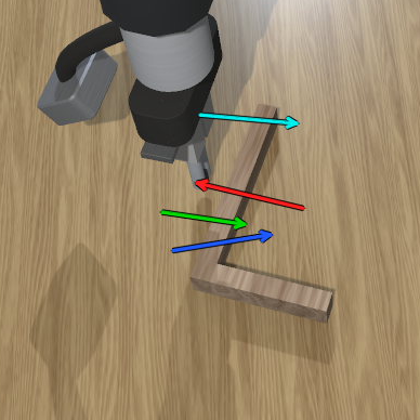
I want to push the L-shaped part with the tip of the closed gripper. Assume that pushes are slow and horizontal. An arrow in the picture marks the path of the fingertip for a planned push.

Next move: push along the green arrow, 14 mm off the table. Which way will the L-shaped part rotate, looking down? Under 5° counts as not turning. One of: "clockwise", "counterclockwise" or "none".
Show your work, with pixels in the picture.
The push goes from [162, 212] to [244, 224].
In the picture, it goes mostly right.
The center of mass is at [248, 228].
The push's line passes through the center of mass.
Pushing right, through the center of mass, slides it with almost no turn.
Answer: none
